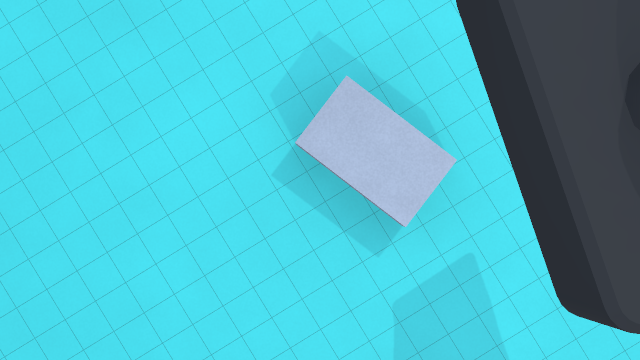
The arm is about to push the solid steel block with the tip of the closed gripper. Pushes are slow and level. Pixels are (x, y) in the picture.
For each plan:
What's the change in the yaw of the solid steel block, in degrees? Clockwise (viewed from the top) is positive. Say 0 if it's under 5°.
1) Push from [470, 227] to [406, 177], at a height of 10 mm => 0
